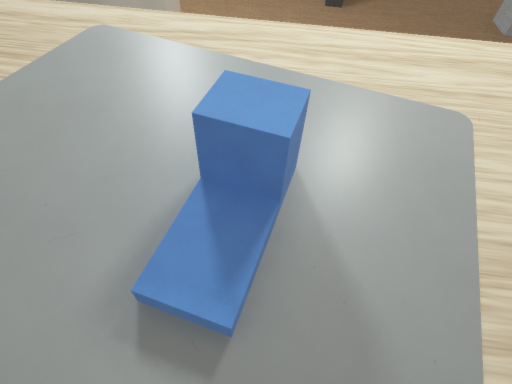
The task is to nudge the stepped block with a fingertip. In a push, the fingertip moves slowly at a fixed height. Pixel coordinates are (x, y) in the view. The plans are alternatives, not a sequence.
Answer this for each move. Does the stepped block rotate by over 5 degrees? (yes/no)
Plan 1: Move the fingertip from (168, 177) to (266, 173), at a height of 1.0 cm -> yes
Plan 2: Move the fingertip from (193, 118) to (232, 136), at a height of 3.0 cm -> yes
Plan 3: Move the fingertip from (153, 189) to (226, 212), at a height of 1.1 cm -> yes
